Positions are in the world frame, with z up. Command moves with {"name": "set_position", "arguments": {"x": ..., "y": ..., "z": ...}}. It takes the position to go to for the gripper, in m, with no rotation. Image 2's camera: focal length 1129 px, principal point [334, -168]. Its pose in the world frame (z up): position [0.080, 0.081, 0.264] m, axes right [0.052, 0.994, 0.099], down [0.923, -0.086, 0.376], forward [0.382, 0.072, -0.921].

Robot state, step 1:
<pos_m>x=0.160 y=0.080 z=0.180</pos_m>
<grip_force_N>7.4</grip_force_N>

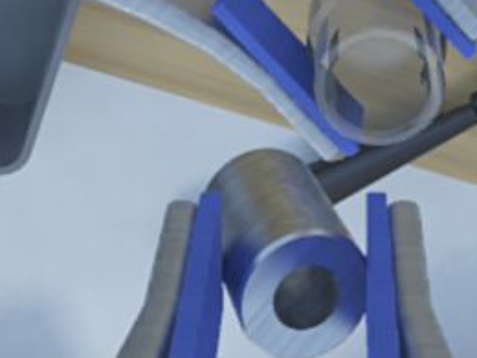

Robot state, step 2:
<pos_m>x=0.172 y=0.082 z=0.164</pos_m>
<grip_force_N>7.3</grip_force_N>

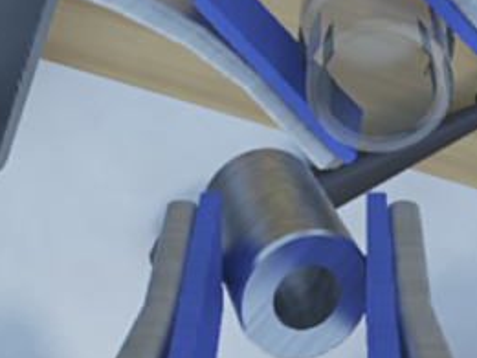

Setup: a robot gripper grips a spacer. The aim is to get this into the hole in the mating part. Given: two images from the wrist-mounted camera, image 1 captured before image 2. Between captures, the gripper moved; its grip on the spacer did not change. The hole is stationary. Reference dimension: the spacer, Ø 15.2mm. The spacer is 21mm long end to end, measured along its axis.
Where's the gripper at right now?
x=0.172 y=0.082 z=0.164

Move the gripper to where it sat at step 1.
{"name": "set_position", "arguments": {"x": 0.160, "y": 0.080, "z": 0.180}}

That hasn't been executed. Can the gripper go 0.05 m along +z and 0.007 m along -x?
{"name": "set_position", "arguments": {"x": 0.165, "y": 0.082, "z": 0.214}}
